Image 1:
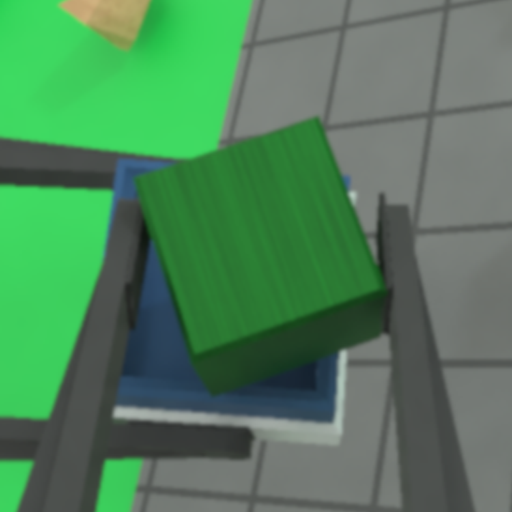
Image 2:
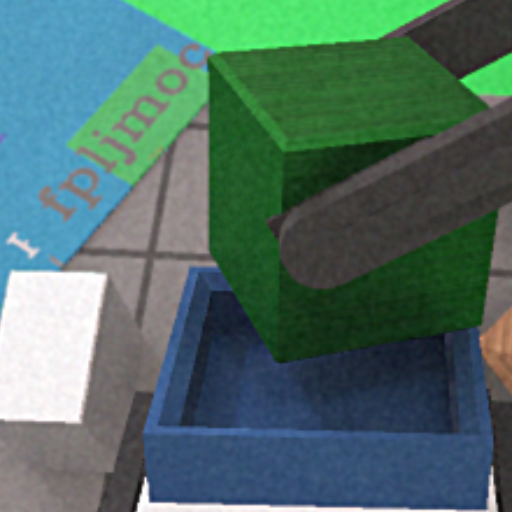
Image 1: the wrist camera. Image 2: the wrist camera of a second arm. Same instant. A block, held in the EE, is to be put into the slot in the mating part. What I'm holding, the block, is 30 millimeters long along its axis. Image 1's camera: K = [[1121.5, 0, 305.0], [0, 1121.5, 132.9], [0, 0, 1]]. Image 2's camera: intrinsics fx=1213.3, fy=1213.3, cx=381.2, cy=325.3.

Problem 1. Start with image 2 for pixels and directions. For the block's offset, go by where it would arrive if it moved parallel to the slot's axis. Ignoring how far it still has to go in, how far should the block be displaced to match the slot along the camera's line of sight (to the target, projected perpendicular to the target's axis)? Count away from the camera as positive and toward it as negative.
-8 mm
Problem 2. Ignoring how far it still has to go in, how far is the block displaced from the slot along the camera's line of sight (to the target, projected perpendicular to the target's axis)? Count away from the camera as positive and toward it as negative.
+8 mm
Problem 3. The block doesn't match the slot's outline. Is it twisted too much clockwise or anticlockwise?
anticlockwise
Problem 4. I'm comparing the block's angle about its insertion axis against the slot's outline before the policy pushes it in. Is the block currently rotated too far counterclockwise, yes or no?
Yes.
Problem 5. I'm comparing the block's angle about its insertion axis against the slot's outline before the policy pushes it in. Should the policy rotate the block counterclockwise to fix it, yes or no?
No.
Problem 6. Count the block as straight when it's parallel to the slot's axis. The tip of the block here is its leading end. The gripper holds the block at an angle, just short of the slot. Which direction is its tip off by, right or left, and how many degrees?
Left, 2.4 degrees
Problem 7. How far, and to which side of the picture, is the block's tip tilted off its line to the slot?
2.4° to the left
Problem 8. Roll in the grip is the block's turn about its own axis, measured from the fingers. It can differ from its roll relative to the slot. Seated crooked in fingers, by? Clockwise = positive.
-20.3°
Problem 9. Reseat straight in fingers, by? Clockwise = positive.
+20.3°
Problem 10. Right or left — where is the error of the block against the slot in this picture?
Right
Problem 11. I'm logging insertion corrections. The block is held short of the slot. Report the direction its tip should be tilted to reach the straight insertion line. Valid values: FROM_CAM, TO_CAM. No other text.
TO_CAM
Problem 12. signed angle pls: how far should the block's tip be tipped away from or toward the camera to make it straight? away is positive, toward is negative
-2.3°
